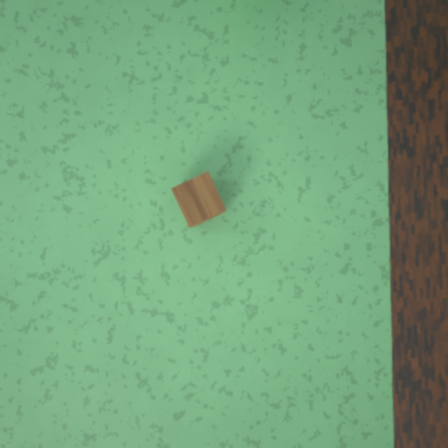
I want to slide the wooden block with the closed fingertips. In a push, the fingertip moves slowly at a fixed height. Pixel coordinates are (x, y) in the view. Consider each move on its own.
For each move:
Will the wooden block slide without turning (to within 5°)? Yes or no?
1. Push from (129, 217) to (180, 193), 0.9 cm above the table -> No
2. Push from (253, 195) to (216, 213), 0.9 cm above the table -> No
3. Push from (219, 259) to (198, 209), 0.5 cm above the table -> No
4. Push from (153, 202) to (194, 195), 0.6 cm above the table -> No
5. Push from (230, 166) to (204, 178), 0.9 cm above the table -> No
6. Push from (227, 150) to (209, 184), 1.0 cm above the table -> No
